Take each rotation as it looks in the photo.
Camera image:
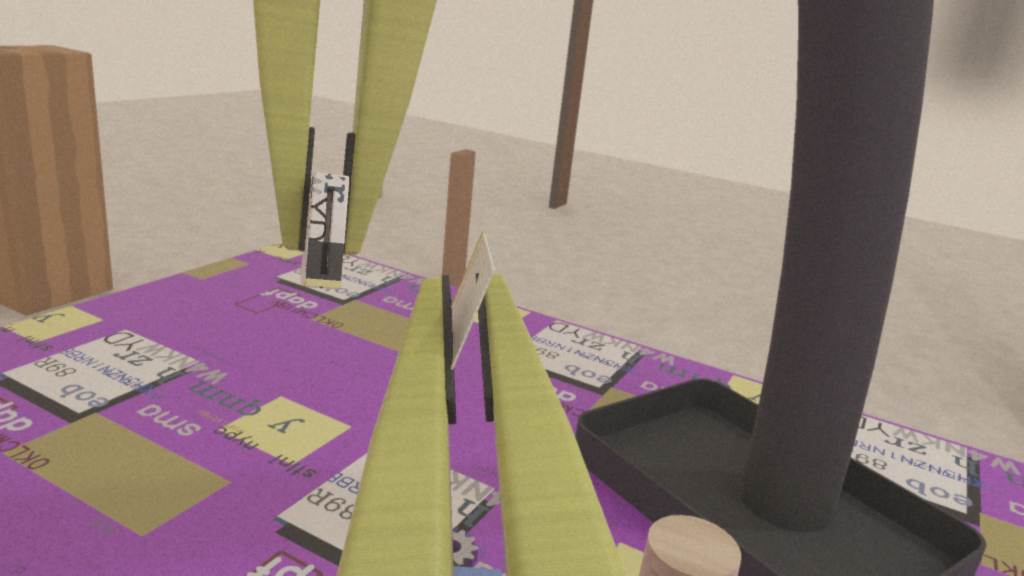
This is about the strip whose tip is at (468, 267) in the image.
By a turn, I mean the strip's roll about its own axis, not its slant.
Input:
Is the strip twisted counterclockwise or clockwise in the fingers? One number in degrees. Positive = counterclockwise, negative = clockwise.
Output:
-26

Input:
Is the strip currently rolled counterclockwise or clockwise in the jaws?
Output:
clockwise
